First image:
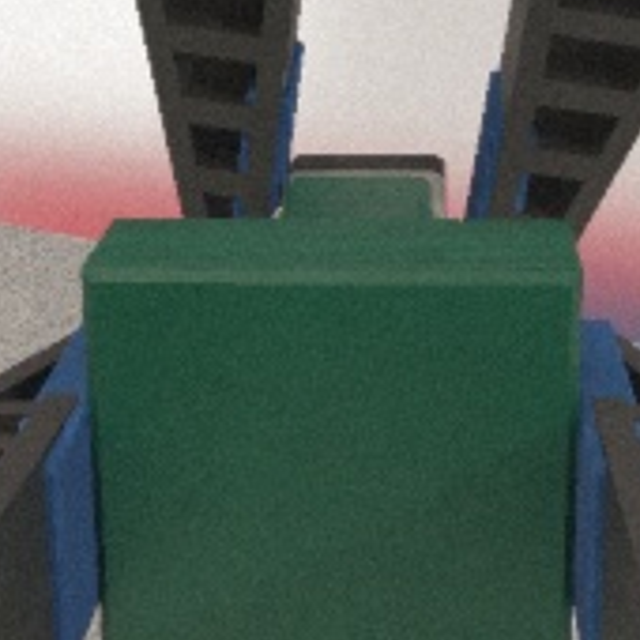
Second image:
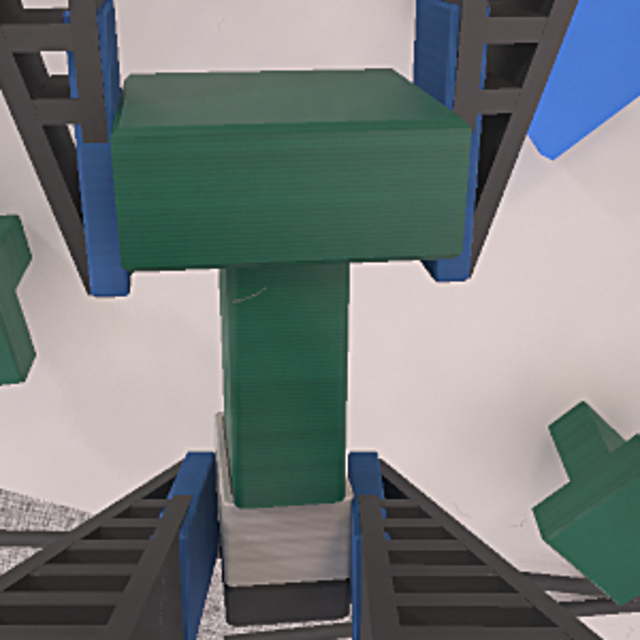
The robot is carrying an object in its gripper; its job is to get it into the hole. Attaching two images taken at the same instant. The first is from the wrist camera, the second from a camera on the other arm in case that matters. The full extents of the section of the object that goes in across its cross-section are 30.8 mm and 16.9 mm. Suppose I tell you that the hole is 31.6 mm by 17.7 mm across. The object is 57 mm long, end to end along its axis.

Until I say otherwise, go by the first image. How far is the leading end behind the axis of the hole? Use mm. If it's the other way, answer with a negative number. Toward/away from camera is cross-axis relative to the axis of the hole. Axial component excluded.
-6.4
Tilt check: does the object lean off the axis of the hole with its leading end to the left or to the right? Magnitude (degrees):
0 degrees
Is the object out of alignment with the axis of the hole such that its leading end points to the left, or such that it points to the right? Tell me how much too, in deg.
0 degrees
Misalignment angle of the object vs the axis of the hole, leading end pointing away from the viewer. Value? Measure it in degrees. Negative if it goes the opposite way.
3
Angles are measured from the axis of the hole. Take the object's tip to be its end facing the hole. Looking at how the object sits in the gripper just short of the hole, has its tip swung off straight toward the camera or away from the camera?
Its tip has swung 3° away from the camera.
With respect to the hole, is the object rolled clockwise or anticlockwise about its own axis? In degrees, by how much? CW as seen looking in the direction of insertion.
0 degrees
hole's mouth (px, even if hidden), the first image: [360, 341]
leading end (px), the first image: [360, 299]
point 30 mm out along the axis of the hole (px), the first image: [344, 449]
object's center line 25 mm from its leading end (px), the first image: [350, 373]
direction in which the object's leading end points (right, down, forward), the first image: [0.01, -0.28, 0.96]
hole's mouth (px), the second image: [278, 450]
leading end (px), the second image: [280, 454]
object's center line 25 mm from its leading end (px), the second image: [278, 311]
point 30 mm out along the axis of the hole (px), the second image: [277, 281]
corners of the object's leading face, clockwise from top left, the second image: [223, 413], [318, 408], [346, 502], [234, 509]
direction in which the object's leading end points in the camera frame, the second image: [0.00, 0.90, 0.44]
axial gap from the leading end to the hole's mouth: 2.6 mm
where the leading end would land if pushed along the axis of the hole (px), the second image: [280, 468]
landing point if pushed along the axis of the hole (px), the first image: [361, 291]
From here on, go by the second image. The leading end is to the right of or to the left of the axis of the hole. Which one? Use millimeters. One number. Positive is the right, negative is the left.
0.4
